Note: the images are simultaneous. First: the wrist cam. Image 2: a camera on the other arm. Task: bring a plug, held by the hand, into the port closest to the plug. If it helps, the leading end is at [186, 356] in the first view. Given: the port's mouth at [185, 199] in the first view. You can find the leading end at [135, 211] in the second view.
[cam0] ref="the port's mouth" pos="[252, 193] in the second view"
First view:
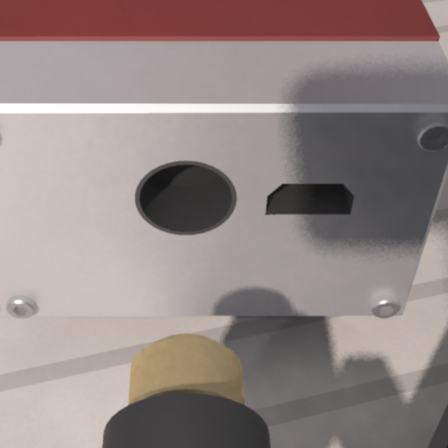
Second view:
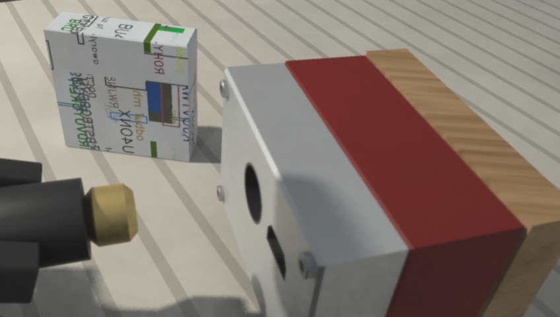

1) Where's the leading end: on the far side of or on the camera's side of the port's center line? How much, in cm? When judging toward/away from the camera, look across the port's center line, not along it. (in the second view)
camera's side, 0.01 cm
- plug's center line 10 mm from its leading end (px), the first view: [186, 413]
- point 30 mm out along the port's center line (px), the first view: [185, 323]
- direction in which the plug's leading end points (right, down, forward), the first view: [0.00, -0.66, 0.75]
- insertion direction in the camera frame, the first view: [0.00, -0.66, 0.75]
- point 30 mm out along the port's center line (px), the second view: [157, 207]
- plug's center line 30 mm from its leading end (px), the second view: [25, 227]
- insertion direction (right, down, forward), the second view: [0.95, -0.12, 0.30]
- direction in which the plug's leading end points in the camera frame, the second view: [0.94, -0.12, 0.30]
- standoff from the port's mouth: 3.65 cm
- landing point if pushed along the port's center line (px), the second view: [252, 193]
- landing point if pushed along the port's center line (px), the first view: [186, 199]
